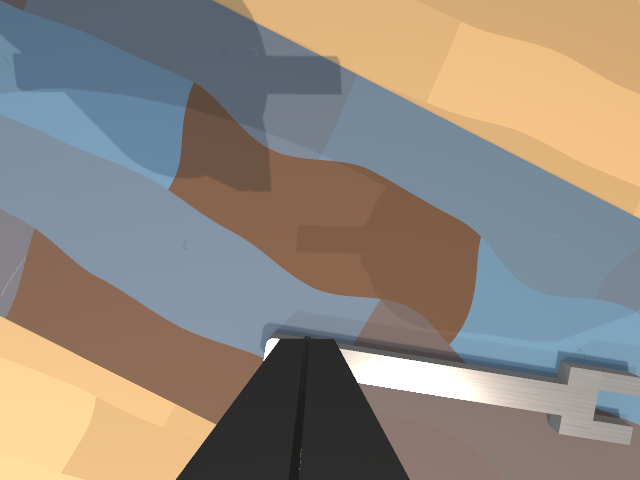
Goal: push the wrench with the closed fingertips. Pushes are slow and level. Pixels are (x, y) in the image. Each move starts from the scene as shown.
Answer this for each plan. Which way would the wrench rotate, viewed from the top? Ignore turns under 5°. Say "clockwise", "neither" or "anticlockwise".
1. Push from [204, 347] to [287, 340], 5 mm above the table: neither
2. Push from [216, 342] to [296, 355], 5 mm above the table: neither
